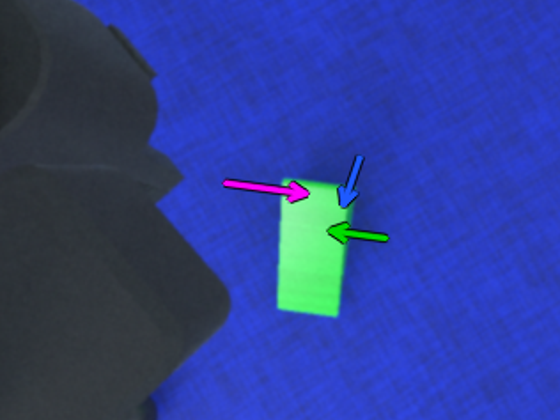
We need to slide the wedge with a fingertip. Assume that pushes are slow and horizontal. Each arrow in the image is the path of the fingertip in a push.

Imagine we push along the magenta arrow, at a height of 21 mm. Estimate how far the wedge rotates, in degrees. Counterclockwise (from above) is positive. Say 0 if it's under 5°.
-22
